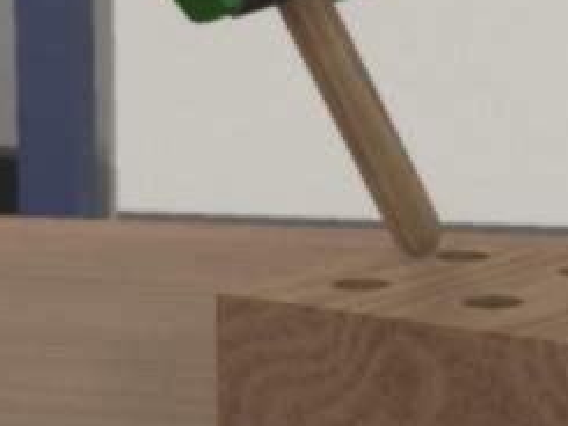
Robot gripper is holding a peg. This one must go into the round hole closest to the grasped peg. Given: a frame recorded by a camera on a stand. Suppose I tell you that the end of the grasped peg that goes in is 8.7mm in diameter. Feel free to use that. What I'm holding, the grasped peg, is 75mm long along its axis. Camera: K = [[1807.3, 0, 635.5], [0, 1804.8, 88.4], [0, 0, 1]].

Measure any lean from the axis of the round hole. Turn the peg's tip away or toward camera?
toward
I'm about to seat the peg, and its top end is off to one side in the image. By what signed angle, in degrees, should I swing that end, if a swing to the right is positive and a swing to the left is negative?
25°
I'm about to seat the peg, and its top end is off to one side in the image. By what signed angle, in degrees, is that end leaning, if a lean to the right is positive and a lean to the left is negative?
-25°
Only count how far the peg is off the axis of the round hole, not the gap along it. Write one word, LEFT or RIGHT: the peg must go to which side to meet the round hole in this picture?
RIGHT
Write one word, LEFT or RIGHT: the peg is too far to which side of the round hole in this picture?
LEFT
